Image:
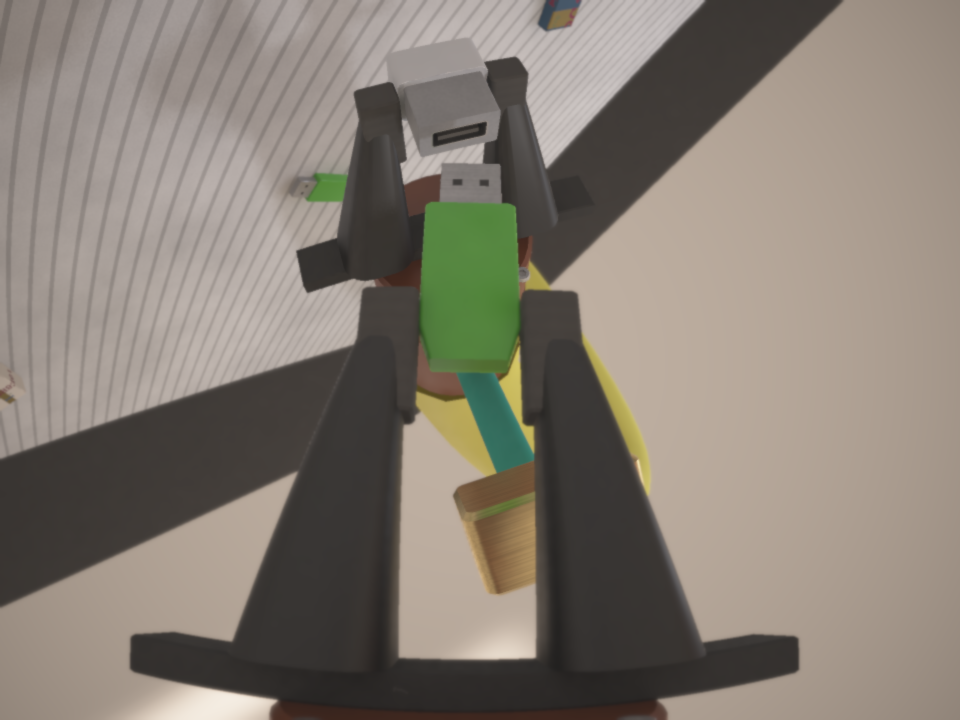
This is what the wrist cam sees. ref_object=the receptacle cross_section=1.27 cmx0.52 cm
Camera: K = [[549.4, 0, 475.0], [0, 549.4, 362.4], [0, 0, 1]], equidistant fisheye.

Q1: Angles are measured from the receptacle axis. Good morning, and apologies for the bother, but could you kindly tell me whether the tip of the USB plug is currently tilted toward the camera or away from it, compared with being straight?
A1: Away

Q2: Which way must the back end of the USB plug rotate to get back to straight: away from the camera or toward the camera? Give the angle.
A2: Away from the camera, 15°

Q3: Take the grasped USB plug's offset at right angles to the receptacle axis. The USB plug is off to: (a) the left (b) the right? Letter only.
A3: a

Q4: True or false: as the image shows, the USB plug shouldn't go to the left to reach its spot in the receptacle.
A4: True

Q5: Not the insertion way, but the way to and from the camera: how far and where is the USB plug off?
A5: 4.4 mm too close to the camera

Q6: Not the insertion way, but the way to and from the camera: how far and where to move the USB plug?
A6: 4.4 mm farther from the camera

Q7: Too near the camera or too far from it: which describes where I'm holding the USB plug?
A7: Too near the camera.

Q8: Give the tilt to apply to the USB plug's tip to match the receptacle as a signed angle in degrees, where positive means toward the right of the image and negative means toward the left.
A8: -16°

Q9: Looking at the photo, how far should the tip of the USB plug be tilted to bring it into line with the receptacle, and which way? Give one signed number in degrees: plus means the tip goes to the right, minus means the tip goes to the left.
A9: -16°
